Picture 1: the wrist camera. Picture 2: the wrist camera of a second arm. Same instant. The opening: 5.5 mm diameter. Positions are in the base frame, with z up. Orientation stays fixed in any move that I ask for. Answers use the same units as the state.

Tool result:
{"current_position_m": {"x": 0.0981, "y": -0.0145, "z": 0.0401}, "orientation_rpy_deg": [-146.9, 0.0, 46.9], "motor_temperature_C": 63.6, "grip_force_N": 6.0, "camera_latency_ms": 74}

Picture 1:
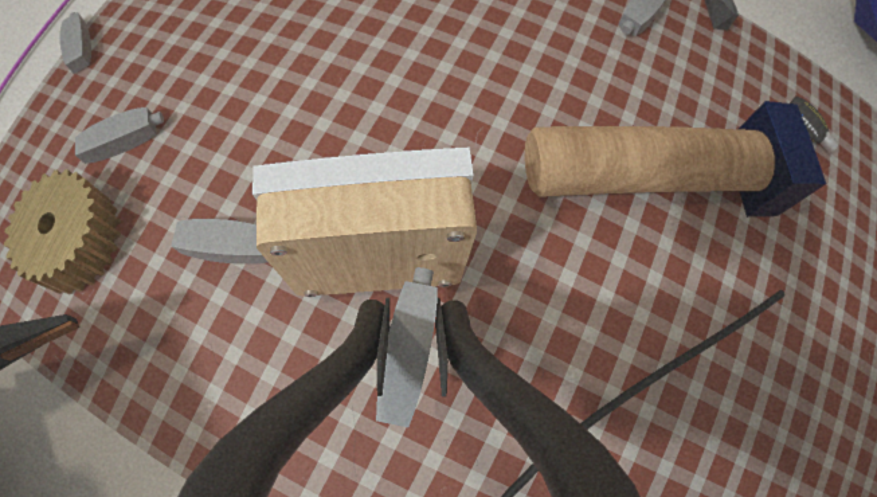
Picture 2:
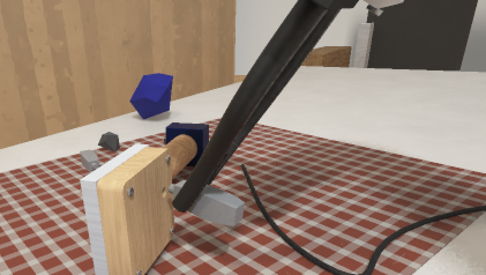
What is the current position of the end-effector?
{"x": 0.0981, "y": -0.0145, "z": 0.0401}
